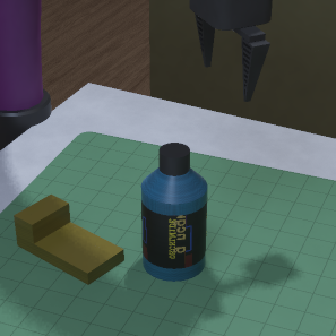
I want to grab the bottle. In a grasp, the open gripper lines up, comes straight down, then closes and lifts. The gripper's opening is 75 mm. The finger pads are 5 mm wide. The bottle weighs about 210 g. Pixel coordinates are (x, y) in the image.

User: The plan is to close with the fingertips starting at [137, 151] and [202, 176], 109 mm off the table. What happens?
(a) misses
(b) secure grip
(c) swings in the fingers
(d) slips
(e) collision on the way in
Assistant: b
